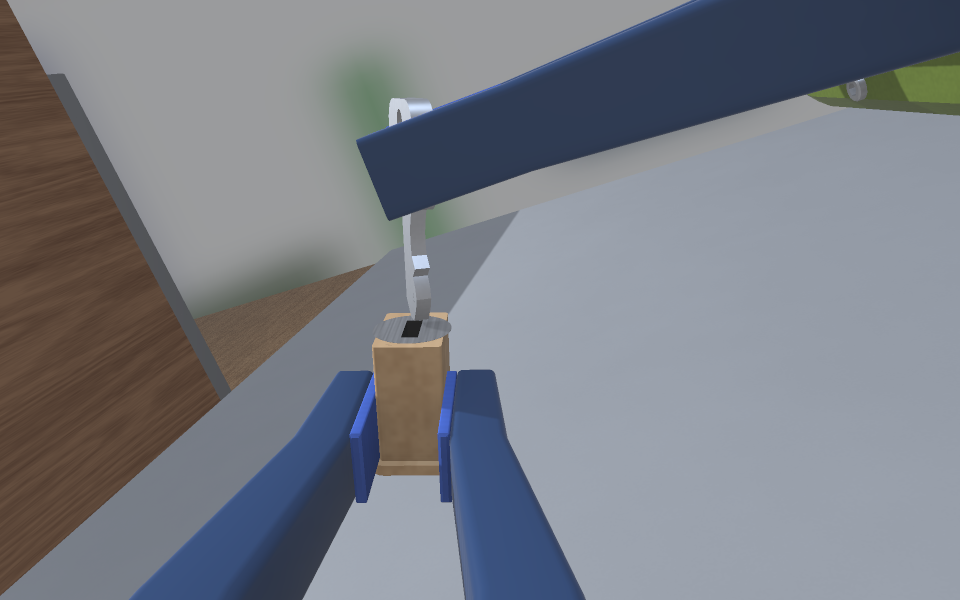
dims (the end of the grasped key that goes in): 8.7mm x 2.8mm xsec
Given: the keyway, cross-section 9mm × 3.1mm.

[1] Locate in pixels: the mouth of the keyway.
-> [412, 328]
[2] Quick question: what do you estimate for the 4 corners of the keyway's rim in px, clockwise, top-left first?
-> [407, 320], [422, 320], [417, 337], [400, 337]
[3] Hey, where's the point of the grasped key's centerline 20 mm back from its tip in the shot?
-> [414, 213]
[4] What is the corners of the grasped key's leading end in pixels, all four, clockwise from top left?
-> [411, 316], [425, 314], [428, 319], [414, 320]
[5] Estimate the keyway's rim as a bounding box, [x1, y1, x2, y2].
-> [400, 320, 422, 337]
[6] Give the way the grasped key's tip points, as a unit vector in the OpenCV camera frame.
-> [0.02, 0.95, 0.31]
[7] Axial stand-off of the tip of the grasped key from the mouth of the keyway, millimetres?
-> 1.0 mm
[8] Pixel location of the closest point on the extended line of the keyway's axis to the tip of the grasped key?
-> [411, 323]
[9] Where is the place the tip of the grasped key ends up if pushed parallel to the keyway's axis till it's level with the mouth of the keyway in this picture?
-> [420, 322]
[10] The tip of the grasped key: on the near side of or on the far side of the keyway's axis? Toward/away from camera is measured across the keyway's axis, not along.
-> Far side
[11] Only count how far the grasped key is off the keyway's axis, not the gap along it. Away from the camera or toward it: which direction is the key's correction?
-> Toward the camera.
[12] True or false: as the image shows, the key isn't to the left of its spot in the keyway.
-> True
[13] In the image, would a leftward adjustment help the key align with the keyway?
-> Yes
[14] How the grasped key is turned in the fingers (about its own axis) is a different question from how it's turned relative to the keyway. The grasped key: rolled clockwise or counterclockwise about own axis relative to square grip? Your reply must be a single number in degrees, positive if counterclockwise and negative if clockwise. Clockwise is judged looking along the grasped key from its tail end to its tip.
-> 20
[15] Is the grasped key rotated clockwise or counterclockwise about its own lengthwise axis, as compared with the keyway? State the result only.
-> Counterclockwise
